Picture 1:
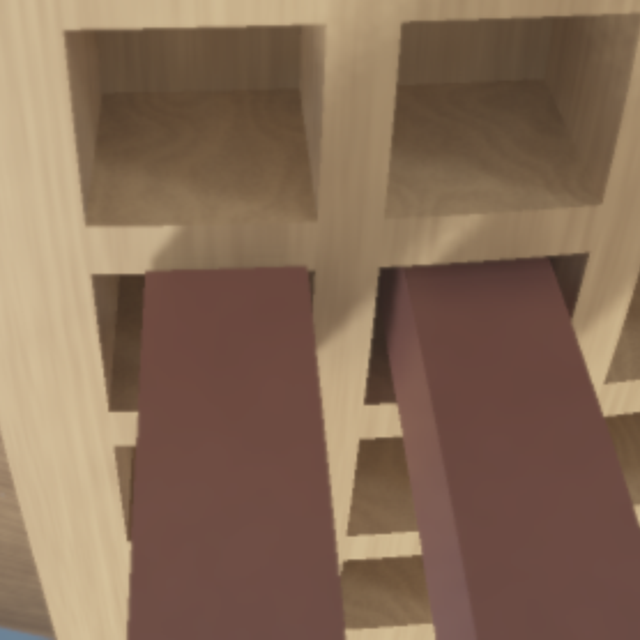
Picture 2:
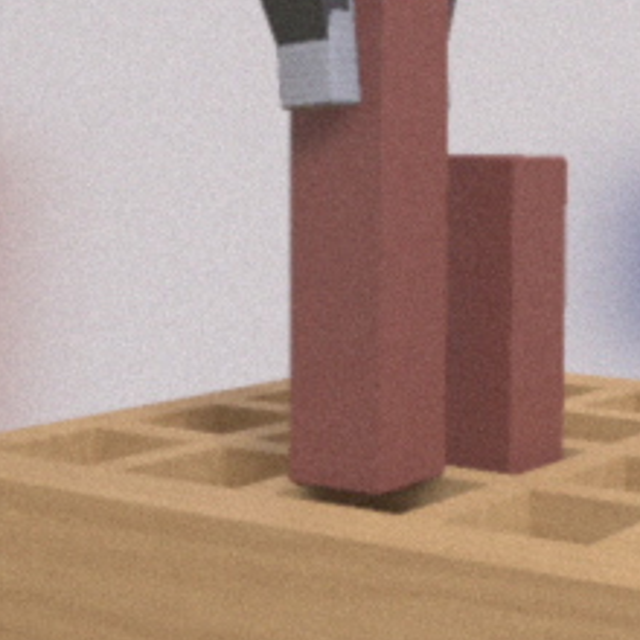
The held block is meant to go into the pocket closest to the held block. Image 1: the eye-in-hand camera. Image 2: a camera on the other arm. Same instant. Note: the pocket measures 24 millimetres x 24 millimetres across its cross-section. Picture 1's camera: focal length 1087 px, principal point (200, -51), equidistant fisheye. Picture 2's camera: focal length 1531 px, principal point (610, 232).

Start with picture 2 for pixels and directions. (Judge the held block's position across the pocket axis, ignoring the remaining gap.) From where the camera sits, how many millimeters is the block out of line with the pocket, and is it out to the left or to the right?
2.3 mm, to the left

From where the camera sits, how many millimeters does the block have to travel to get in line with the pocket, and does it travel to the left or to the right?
2.3 mm, to the right

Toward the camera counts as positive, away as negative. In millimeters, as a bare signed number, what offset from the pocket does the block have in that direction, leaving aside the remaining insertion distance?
-5.1

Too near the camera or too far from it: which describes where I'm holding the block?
Too far from it.
